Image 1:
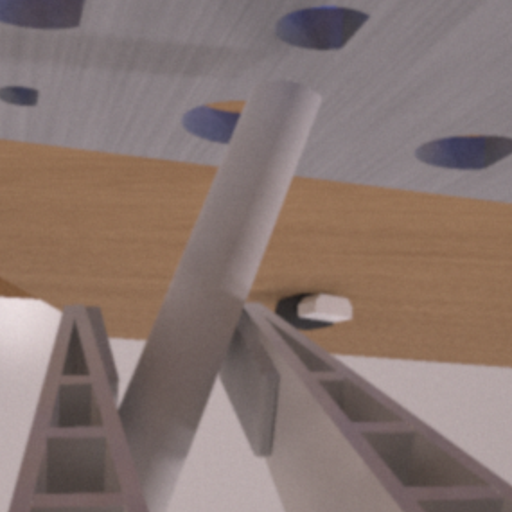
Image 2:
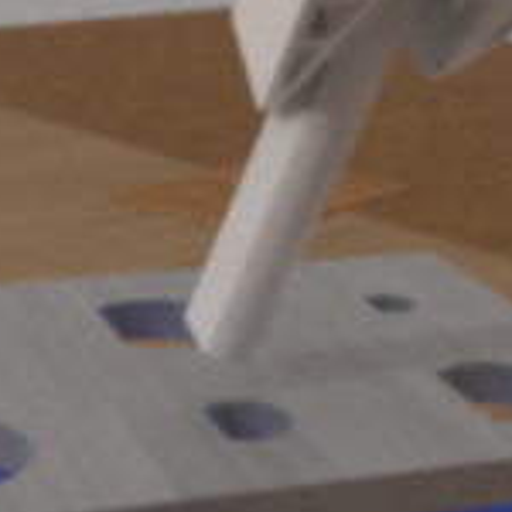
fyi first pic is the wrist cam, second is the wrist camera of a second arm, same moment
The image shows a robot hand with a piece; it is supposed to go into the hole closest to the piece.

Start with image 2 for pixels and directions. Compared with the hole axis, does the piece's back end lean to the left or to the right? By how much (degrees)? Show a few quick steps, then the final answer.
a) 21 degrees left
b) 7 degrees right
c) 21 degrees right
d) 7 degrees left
Tip at (215, 342)
30 mm back along its center line: (316, 109)
If it were straight, that would be at (220, 82)
The difference has a component of 96.9 px to the right
At about 8.97 px/mm, that's 96.9 / 8.97 = 10.8 mm
Its back end leans asin(10.8 / 30) = 21° that way, so its tip points to the left
=> c
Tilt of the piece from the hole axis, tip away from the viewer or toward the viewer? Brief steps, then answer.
If it were straight, the piece would be seen about 71° from end-on
It's seen about 68° from end-on
Its back end leans 71 - 68 = 3° toward the viewer, so its tip points away from the viewer
=> away
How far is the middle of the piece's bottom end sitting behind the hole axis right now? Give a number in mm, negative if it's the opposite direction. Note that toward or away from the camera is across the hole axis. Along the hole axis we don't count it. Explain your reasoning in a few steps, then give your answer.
Image 2: tip at (215, 342), hole at (243, 420)
Image 1: tip at (289, 104), hole at (325, 29)
Let g be the gap along the axis, d the offset away from image 2's camera, and s the offset to the right in image 2
s ≈ -3.7 mm
In image 2 it looks 9.3 mm out along the axis: 0.92 g + 0.38 d = 9.3
In image 1 it looks -4.1 mm across the axis (right is positive): -0.62 d - 0.79 s = -4.1
Solving: g = 5.4 mm, d = 11.3 mm
=> 11.3
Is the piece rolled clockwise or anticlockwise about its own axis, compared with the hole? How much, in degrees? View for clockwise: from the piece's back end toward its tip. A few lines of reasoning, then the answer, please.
Across its tip, its midline runs from (185, 335) to (244, 349)
Matched to the hole, that would run from (185, 335) to (244, 349)
So it's rolled about 0°
=> 0 degrees
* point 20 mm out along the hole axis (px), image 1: (317, 187)
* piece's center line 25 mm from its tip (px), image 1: (227, 262)
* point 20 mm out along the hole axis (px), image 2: (249, 250)
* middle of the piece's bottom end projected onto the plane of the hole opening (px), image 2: (214, 384)
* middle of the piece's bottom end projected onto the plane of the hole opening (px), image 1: (291, 66)
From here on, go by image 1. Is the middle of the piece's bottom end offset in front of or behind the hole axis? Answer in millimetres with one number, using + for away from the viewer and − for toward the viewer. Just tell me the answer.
11.2
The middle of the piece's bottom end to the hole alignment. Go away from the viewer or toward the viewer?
toward
